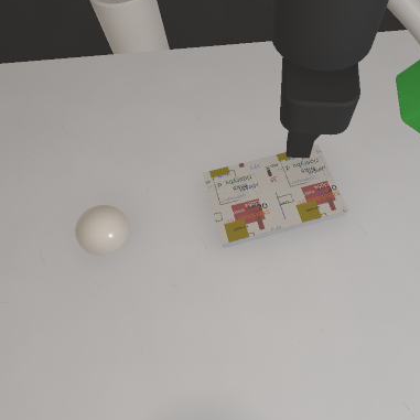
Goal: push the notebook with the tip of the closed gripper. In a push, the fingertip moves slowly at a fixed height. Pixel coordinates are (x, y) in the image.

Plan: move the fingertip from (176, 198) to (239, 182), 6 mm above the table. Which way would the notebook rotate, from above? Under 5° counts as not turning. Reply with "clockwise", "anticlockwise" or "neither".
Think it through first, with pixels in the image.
In the image, it goes mostly right.
The center of mass is at (273, 193).
The push's line passes above the center of mass.
Pushing right, above the center of mass, turns it clockwise.
Answer: clockwise
